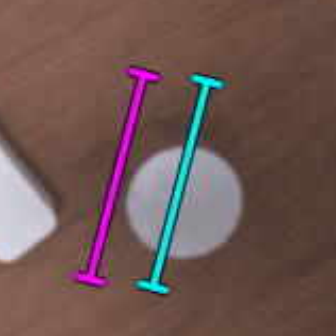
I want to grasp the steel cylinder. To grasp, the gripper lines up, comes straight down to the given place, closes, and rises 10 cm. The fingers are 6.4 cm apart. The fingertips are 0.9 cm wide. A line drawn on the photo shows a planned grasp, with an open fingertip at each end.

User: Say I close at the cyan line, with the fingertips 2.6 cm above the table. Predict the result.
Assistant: It's held firmly, and lifts cleanly.
